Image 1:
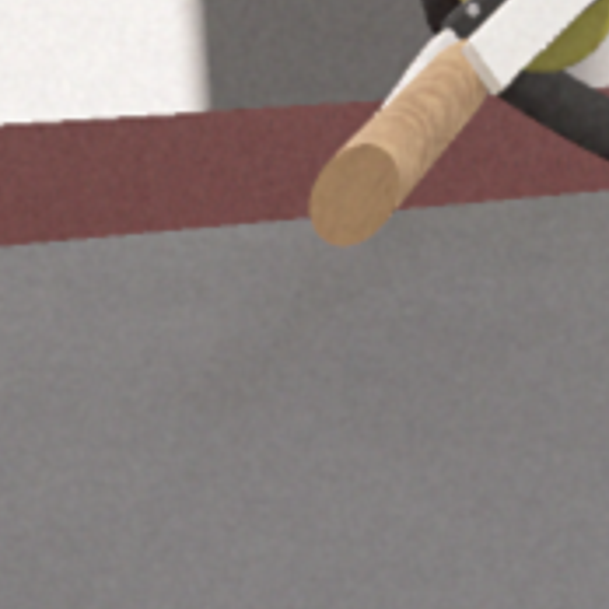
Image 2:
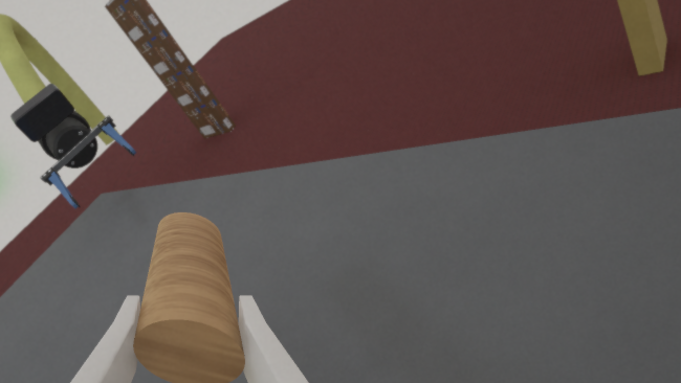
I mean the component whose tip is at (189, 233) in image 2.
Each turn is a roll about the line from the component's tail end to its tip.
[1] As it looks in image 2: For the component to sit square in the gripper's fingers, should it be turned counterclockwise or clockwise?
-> Counterclockwise

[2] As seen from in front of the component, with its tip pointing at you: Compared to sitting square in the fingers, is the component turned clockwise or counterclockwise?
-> Counterclockwise
